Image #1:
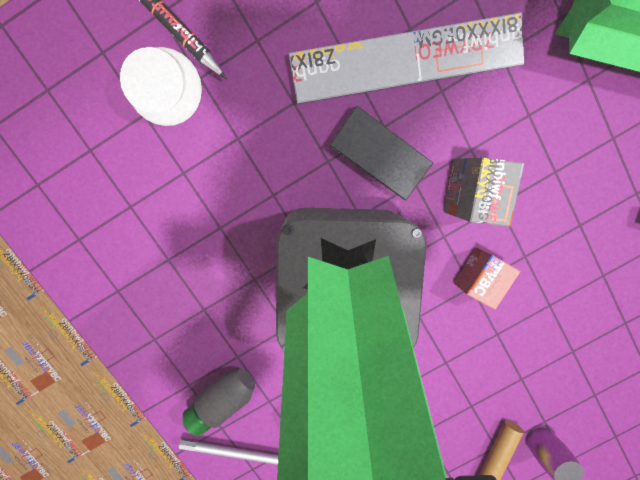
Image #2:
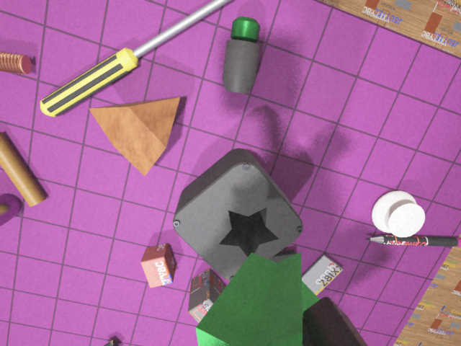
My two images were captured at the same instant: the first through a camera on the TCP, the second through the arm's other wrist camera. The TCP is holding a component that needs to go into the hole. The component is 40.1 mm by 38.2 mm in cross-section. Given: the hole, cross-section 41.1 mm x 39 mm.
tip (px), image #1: [345, 296]
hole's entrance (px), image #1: [346, 275]
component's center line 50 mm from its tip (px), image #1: [362, 446]
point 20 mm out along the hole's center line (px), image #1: [351, 288]
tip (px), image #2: [278, 286]
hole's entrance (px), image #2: [248, 232]
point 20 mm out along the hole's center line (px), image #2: [252, 248]
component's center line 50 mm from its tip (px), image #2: [267, 336]
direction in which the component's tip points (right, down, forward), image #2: [0.23, 0.03, 0.97]
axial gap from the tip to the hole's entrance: 51.6 mm
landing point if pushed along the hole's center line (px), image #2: [261, 235]
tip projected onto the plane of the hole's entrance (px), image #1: [336, 259]

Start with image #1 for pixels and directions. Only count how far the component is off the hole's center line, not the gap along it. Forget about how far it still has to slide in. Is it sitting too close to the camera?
Yes

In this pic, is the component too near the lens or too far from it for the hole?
Too near

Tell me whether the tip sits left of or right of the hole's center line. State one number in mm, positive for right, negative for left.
-2.6

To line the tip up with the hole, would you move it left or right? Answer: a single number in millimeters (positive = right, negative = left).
2.6

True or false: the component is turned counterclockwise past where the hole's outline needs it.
True

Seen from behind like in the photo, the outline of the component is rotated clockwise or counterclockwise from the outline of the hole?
counterclockwise

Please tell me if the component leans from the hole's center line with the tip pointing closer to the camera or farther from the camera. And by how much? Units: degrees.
closer, 25°

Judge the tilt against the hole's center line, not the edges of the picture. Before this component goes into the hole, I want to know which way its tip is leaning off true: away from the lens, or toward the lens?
Toward the lens

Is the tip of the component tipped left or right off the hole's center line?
right

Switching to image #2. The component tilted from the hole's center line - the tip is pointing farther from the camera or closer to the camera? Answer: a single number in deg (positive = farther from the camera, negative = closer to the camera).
23

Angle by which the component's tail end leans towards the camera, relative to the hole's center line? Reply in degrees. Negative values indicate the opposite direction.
23
